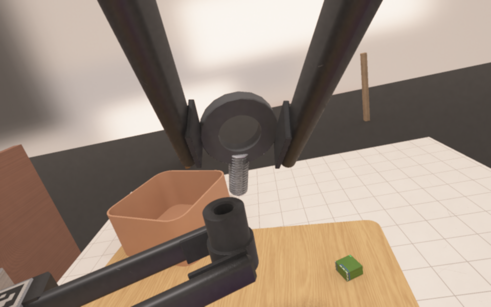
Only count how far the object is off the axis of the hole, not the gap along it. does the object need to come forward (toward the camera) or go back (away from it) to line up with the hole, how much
forward, 2.8 mm
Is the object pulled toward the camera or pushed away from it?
pushed
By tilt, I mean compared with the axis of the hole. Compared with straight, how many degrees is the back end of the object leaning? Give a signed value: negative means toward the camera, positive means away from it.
-19°
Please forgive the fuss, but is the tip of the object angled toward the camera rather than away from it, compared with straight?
No
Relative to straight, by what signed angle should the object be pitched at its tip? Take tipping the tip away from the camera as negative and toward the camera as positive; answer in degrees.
+19°
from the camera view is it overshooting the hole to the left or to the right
to the right
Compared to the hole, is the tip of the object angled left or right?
Left.
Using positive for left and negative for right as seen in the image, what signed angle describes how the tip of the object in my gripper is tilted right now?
8°
